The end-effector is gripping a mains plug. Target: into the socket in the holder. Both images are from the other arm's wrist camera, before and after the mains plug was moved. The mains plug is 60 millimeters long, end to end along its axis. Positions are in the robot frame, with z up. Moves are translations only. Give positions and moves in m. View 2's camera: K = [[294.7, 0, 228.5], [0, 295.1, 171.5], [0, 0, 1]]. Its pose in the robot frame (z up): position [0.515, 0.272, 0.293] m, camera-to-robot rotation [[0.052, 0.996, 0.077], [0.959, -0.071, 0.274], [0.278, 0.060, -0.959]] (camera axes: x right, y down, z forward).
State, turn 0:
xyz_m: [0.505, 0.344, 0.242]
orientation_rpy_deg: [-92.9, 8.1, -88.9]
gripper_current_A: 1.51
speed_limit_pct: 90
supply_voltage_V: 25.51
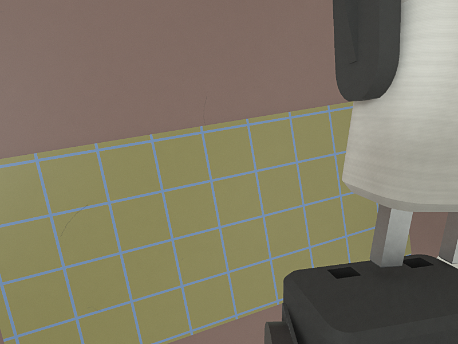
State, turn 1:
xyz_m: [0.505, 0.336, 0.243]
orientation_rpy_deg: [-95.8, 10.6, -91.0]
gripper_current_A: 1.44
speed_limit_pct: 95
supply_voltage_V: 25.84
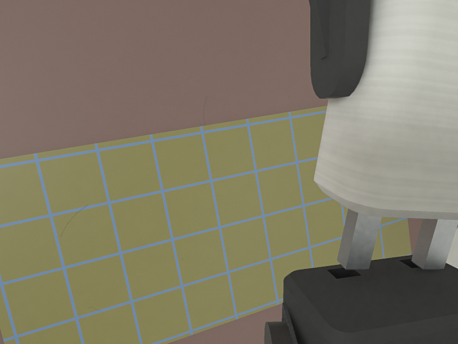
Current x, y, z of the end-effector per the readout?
[0.505, 0.336, 0.243]

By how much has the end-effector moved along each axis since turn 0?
[0.000, -0.008, 0.001]

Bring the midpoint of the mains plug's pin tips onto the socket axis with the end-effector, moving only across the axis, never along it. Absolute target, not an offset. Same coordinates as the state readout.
[0.505, 0.336, 0.240]

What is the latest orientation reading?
[-95.8, 10.6, -91.0]
